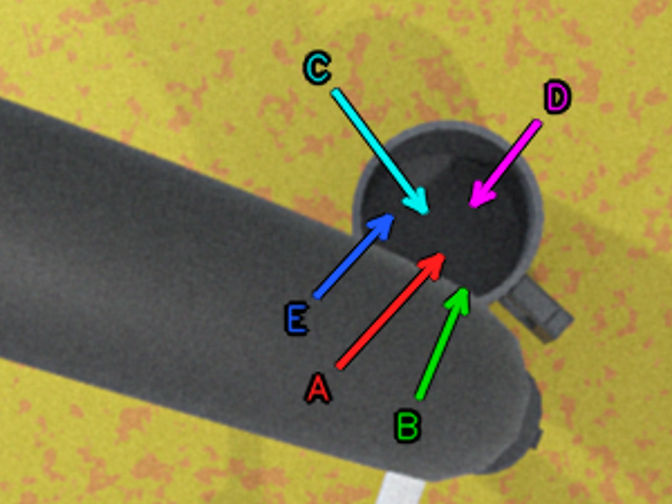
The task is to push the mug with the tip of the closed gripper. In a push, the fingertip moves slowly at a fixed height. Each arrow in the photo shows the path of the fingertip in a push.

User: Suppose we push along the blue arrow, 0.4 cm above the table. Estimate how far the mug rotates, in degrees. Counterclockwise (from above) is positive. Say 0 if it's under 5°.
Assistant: -21
